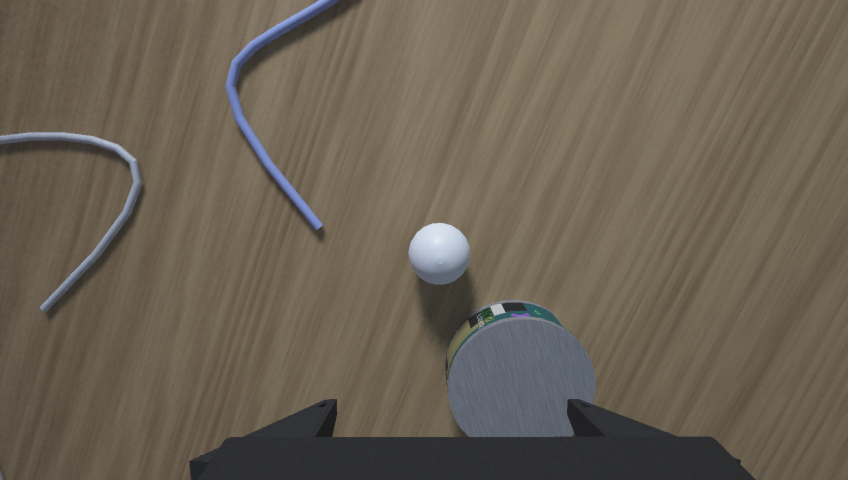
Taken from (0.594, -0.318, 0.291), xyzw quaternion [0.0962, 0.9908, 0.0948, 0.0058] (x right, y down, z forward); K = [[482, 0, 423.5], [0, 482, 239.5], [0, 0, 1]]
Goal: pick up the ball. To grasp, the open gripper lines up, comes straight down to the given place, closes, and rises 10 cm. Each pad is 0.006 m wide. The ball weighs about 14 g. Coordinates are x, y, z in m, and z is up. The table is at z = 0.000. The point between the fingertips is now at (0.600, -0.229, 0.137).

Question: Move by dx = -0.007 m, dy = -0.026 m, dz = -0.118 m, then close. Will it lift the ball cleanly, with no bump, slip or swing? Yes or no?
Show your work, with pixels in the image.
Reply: Open fingertips: (373, 255) and (512, 256)
Their height above the table: 0.019 m
Way in: clear.
The fingers overlap it by 0.016 m from their tips.
Width at the pads: 0.034 m
Once gripped, the pads press on it about 10° from head-on.
Weight: about 14 g
Center of mass: (439, 253), 0.001 m horizontally from the middle of where it's gripped
The pads can hold that.
Answer: Yes
